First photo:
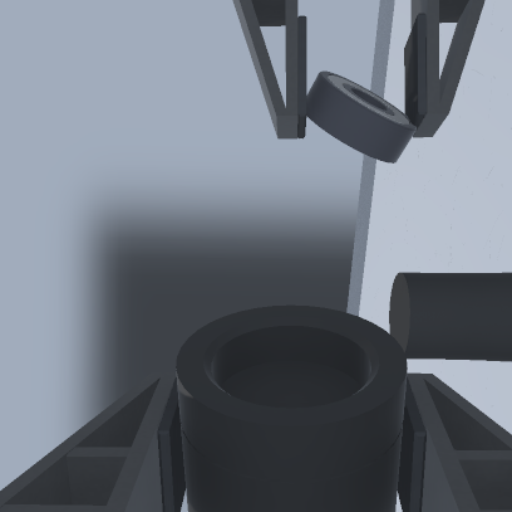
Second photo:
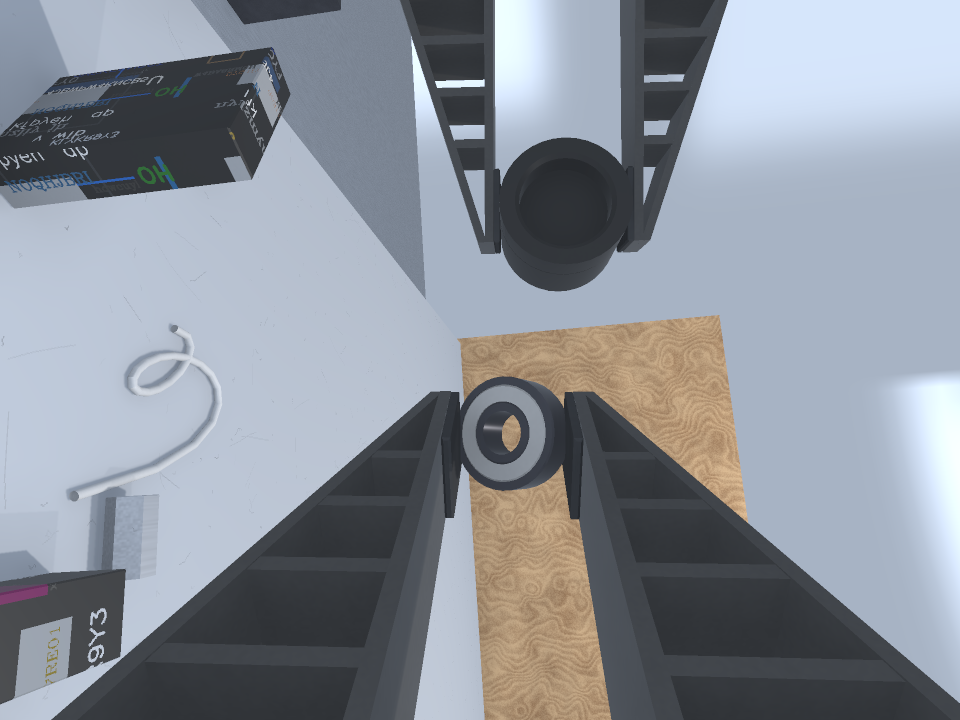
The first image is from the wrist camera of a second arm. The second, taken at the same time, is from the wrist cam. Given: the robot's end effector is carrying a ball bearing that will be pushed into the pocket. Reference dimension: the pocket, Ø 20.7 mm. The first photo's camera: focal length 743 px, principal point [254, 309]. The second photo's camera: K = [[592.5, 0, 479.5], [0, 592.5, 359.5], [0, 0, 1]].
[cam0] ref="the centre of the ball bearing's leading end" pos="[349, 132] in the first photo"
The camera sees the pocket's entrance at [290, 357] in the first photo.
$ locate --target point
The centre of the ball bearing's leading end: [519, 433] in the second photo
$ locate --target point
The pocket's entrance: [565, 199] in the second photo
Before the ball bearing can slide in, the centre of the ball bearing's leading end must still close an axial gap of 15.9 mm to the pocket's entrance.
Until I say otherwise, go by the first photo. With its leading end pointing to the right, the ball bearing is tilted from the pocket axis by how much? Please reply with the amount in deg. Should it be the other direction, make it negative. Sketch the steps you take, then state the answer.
Leading end at [349, 132]
10 mm back along its center line: [378, 82]
If it were straight, that would be at [351, 75]
The difference has a component of 27.6 px to the right
At about 5.77 px/mm, that's 27.6 / 5.77 = 4.8 mm
Its tail end leans asin(4.8 / 10) = 29° that way, so its leading end points to the left
Answer: -29
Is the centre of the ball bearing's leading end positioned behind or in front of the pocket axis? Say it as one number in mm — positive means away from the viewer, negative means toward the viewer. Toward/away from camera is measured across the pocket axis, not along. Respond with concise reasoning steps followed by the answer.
The first photo: leading end at [349, 132], pocket at [290, 357]
The second photo: leading end at [519, 433], pocket at [565, 199]
Let g be the gap along the axis, d the offset away from the first photo's camera, and s the offset to the right in the first photo
s ≈ 8.1 mm
In the first photo it looks 40.5 mm out along the axis: 0.86 g + 0.51 d - 0.03 s = 40.5
In the second photo it looks -42.4 mm out along the axis: 0.4 g - 0.9 d - 0.16 s = -42.4
Solving: g = 16.1 mm, d = 52.8 mm
Answer: +52.8
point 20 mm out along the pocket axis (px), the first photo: [290, 210]
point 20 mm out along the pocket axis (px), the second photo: [575, 156]
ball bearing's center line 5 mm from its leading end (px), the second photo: [506, 432]
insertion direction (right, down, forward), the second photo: [0.05, 0.14, 0.99]
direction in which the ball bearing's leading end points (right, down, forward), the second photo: [0.52, 0.14, 0.84]
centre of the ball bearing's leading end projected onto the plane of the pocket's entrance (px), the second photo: [518, 435]
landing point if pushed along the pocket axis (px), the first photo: [346, 216]
